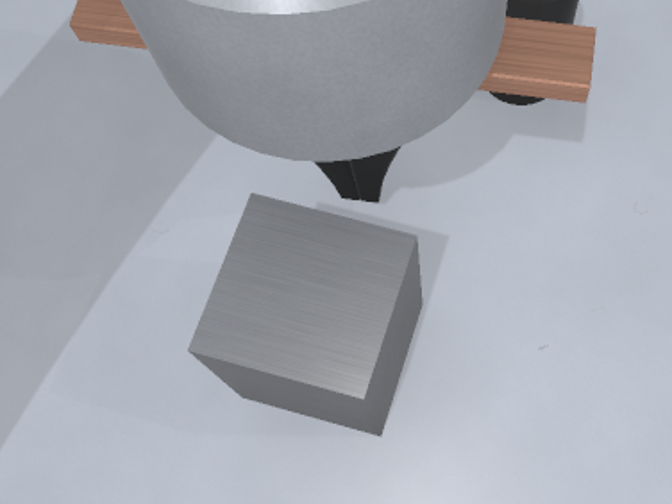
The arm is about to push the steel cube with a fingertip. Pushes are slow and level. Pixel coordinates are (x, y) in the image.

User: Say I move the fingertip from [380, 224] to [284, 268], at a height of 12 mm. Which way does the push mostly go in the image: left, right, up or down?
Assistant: left

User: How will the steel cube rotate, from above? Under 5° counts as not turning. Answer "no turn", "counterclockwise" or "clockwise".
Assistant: counterclockwise
